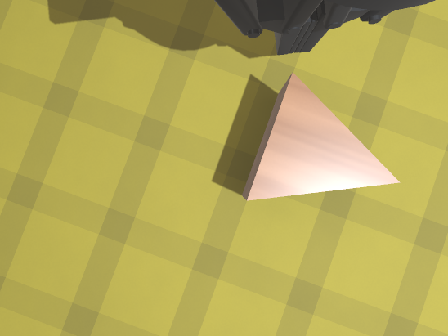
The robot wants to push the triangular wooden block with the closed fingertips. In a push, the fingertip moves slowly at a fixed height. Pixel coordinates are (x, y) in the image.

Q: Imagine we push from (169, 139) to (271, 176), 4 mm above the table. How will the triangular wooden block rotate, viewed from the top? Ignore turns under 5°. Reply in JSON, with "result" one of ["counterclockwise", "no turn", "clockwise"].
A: {"result": "counterclockwise"}

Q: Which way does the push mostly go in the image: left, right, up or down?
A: right
